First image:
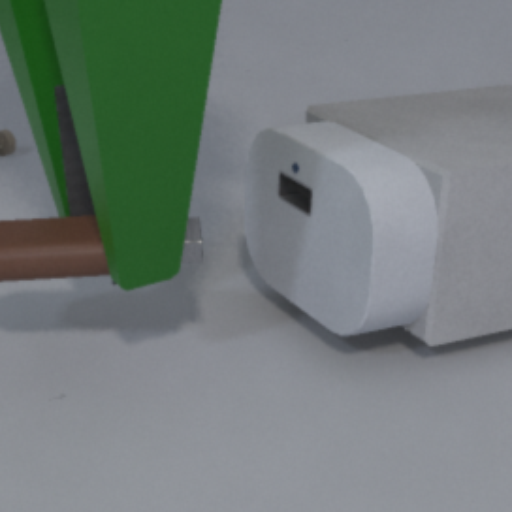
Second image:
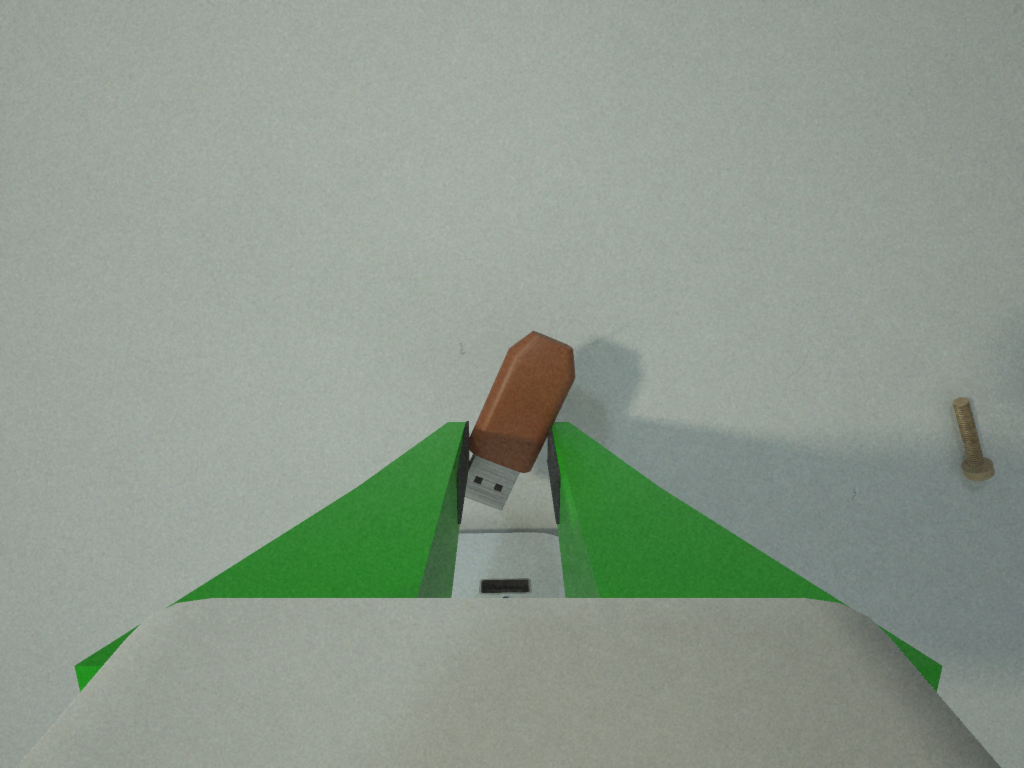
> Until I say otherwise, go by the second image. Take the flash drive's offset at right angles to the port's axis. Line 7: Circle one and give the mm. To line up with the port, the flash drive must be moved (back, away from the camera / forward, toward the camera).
Forward, toward the camera, 4.2 mm

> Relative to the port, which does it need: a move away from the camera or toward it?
toward

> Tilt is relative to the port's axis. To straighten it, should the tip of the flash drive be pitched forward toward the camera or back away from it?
The tip should be pitched back away from the camera.

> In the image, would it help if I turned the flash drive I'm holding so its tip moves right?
Yes

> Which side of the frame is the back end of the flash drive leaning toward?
Right

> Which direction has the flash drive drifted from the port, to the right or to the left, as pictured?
It has drifted to the left.

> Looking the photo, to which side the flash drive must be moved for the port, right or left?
Right
